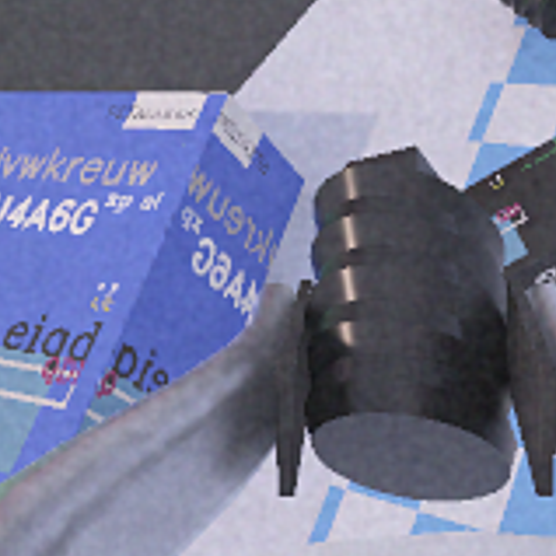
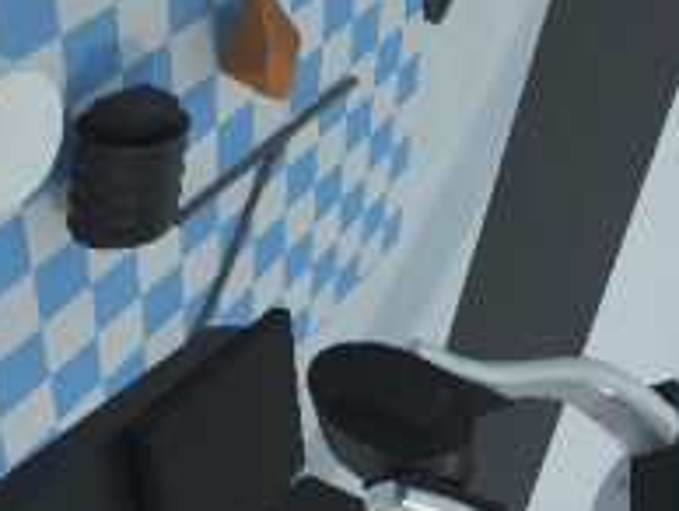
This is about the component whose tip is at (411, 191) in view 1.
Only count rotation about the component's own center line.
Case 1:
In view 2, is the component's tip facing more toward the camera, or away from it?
toward
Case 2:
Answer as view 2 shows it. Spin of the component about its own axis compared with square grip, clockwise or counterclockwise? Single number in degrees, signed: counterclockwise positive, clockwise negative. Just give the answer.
-24
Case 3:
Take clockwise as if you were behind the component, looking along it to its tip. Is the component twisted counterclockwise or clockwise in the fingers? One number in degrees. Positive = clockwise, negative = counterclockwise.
-24
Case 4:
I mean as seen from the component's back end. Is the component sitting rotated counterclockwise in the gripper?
yes
